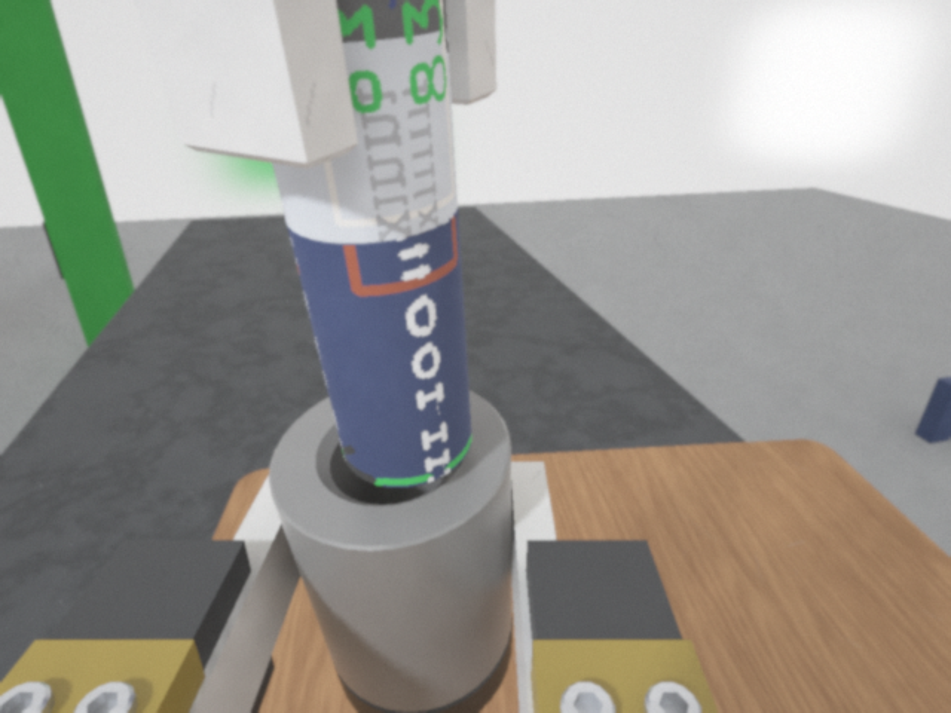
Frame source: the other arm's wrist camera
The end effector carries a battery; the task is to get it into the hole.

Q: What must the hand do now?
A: Move the battery 2.5 mm left and 2.1 mm to the far side. Then push it straight in.
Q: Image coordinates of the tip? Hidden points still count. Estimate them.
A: x=408, y=440
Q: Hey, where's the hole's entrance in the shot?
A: x=391, y=447
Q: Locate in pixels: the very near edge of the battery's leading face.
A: x=416, y=487
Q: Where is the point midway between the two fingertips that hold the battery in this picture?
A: x=361, y=120
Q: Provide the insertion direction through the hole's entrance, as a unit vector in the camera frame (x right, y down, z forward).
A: [0.03, 0.82, 0.58]
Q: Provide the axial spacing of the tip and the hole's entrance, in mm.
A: 2.7
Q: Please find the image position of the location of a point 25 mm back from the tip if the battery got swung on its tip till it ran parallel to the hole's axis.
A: x=384, y=284
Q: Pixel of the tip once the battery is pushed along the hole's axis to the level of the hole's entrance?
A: x=410, y=454
